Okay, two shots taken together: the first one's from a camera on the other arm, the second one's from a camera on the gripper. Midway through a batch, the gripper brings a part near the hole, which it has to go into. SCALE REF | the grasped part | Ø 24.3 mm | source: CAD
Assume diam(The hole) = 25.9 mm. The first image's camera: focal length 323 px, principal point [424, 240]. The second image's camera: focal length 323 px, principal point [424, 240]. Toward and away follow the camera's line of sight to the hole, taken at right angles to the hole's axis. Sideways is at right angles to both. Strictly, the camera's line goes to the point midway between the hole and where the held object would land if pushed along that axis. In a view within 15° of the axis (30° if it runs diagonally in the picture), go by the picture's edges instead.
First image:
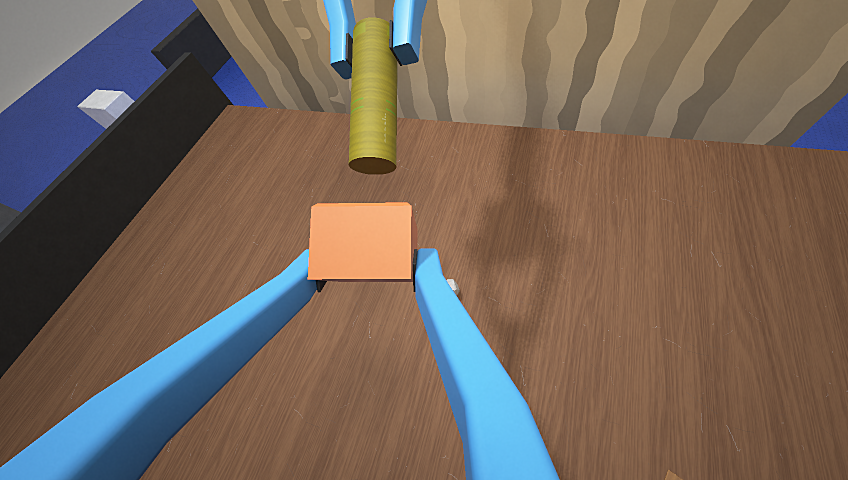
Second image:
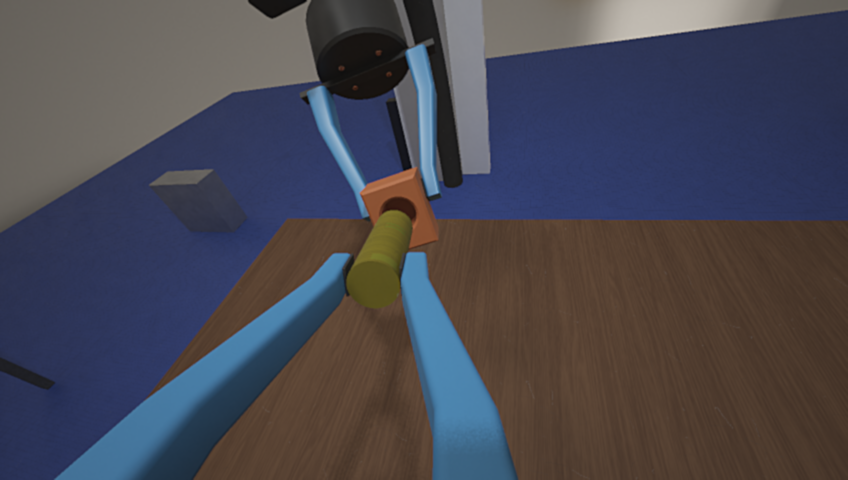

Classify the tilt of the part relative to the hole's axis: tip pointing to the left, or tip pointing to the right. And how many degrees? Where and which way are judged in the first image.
0 degrees
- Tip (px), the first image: [372, 166]
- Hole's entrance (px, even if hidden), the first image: [371, 215]
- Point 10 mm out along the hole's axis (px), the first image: [372, 195]
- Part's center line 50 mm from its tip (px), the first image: [374, 77]
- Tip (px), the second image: [394, 227]
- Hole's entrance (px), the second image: [399, 215]
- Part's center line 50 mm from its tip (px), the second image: [382, 260]
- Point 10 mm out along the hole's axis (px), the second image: [397, 220]
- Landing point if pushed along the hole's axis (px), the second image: [399, 215]
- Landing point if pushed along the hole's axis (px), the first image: [371, 215]

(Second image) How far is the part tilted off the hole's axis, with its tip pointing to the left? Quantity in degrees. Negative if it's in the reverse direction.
0
